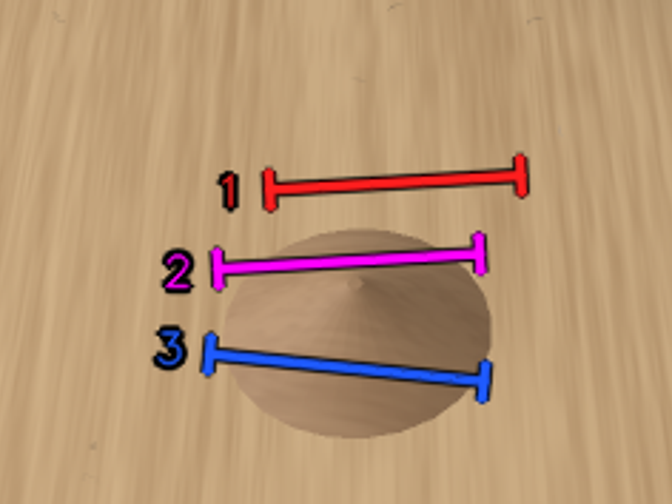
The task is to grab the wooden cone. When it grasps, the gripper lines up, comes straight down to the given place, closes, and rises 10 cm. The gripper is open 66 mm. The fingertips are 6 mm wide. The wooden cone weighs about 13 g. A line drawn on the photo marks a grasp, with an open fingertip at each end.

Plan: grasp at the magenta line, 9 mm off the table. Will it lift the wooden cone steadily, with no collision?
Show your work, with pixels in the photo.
Open fingertips: (217, 269) and (479, 253)
Way in: clear.
The fingers overlap it by 3 mm from their tips.
They meet a corner or a slope.
That's too steep for friction to hold.
Answer: No
